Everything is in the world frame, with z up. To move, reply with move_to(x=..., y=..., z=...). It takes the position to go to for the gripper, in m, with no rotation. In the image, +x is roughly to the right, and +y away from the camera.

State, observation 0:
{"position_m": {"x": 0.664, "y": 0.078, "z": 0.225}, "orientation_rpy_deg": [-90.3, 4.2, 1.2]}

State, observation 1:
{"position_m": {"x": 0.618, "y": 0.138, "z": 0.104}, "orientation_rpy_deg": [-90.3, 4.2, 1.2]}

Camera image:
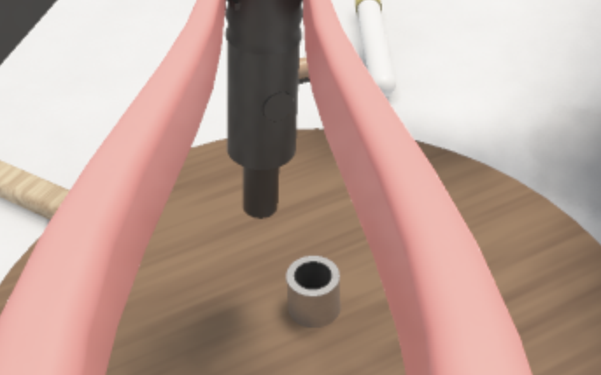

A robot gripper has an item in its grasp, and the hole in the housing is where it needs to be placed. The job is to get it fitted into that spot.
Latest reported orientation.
[-90.3, 4.2, 1.2]

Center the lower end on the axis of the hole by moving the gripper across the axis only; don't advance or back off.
move_to(x=0.628, y=0.137, z=0.104)

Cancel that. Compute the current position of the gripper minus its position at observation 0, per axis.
{"x": -0.046, "y": 0.060, "z": -0.121}

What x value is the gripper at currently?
0.618

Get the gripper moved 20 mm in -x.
move_to(x=0.598, y=0.138, z=0.104)
